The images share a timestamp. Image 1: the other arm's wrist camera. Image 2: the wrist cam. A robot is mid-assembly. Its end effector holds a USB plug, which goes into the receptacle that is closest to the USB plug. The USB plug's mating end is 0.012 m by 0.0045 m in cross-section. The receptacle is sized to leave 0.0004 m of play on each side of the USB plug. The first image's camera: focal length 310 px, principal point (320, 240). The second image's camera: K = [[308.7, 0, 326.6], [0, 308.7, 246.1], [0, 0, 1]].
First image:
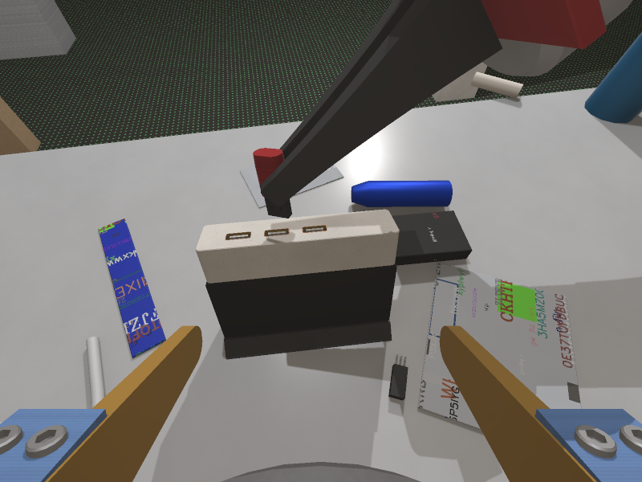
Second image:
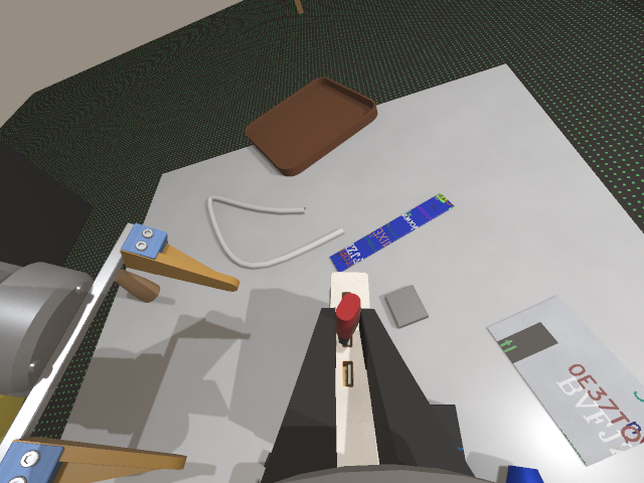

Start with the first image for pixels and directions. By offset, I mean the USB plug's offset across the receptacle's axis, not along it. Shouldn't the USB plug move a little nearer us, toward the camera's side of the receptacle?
No

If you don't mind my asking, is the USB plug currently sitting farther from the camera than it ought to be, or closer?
closer

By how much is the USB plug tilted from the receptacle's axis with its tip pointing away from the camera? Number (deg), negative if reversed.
2

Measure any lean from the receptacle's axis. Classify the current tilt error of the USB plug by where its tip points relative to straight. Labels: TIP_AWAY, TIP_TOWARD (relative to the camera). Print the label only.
TIP_AWAY

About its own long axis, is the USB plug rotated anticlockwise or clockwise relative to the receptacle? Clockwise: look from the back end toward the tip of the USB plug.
clockwise

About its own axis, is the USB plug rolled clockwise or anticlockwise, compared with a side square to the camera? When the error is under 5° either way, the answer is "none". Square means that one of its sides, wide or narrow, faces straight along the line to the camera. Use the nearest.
clockwise

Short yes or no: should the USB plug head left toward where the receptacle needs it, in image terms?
Yes

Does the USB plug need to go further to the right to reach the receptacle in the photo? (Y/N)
N

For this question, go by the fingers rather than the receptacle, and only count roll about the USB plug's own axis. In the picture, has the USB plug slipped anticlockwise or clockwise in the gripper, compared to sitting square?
clockwise

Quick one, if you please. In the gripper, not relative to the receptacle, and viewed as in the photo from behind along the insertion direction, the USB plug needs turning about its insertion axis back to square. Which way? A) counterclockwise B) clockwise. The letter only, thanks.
A

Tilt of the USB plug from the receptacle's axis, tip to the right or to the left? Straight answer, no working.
right
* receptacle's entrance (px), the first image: (276, 232)
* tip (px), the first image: (280, 214)
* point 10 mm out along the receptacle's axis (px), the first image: (274, 216)
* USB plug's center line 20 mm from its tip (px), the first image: (273, 179)
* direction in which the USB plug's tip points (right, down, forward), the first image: [0.08, 0.77, 0.63]
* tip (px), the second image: (347, 334)
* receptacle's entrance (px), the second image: (347, 335)
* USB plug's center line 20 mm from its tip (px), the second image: (347, 319)
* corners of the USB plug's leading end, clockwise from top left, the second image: (348, 323), (356, 327), (345, 346), (338, 342)
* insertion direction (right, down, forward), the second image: [0.00, 0.56, 0.83]
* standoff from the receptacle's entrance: 11.2 mm
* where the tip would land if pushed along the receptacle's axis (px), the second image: (346, 341)
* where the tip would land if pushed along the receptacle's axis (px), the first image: (282, 232)
